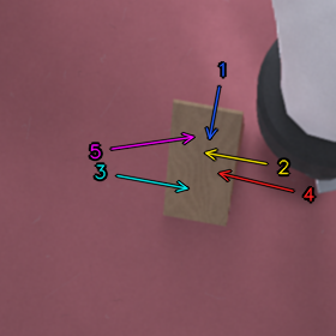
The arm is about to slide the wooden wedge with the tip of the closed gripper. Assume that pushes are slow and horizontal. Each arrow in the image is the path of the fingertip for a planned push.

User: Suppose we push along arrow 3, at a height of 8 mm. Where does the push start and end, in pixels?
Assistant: From (117, 175) to (186, 188)

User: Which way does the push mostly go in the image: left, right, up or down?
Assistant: right

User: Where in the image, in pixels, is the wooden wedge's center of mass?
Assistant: (205, 152)

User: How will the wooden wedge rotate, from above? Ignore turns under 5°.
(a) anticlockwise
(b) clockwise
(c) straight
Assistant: a
